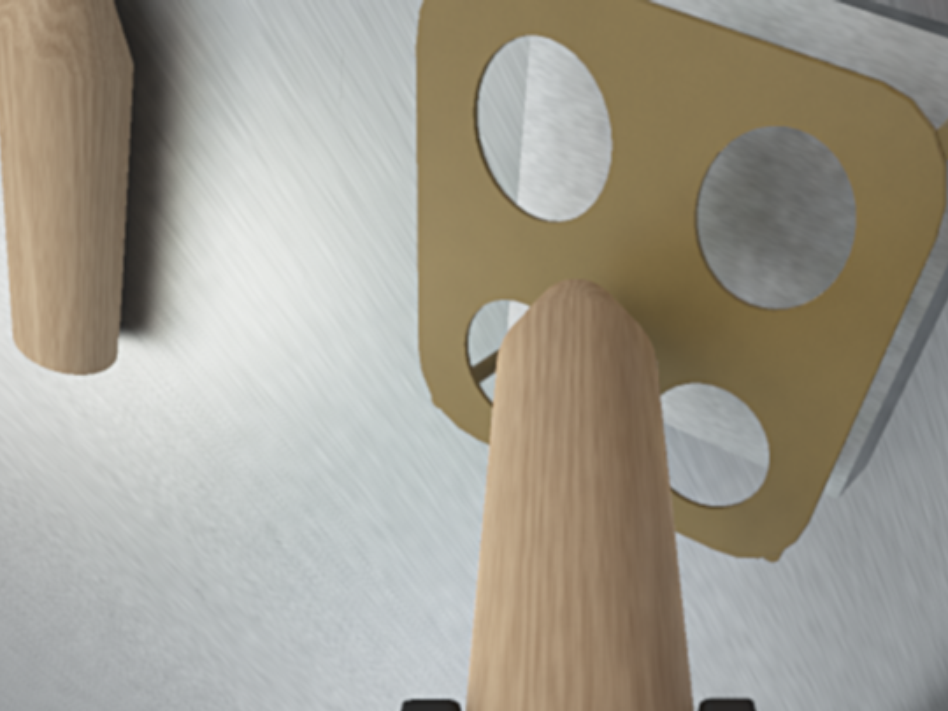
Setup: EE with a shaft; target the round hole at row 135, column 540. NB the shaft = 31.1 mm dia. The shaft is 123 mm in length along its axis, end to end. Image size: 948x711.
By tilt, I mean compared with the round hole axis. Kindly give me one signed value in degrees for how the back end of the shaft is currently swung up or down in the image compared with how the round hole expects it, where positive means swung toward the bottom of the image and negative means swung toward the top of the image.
+23°

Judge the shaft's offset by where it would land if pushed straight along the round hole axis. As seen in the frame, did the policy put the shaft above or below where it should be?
Below

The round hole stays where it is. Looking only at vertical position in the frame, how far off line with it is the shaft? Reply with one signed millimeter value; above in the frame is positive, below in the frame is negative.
-32.5 mm

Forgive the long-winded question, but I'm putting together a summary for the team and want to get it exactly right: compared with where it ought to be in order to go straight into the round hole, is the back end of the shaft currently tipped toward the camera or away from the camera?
Toward
